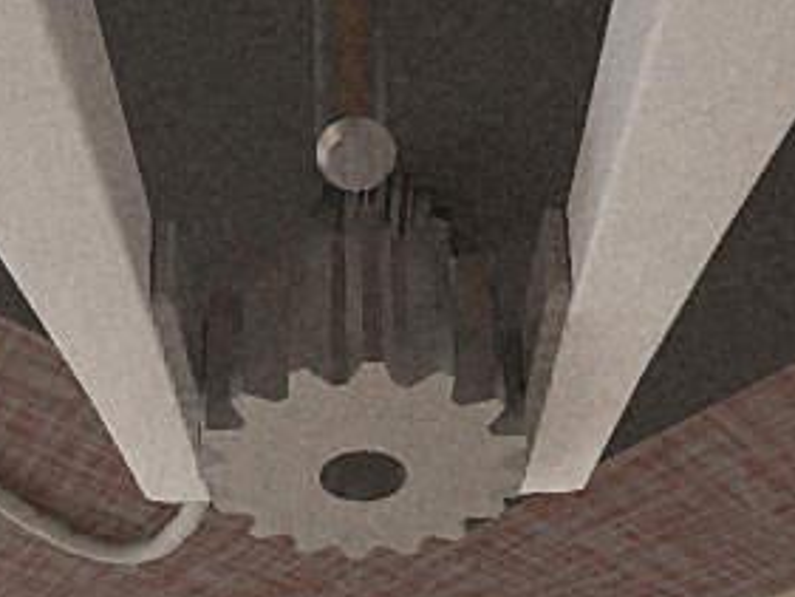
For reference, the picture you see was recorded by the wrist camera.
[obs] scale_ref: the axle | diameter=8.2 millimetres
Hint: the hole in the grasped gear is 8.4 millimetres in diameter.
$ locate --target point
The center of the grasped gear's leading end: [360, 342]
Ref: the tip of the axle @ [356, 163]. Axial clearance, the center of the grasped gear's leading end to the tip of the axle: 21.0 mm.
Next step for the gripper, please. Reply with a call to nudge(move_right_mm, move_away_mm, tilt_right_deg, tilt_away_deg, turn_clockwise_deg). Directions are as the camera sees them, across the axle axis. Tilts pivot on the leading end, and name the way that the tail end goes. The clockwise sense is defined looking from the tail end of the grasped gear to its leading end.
nudge(-0.1, 0.0, 0, 0, 0)

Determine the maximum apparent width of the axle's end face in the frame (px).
60 px

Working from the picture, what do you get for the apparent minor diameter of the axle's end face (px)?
55 px

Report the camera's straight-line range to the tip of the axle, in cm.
11.7 cm

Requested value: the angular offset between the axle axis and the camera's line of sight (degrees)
42°

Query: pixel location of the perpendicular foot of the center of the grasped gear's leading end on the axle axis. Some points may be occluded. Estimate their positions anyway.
[359, 342]

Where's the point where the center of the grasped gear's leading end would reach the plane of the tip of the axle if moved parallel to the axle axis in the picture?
[356, 163]
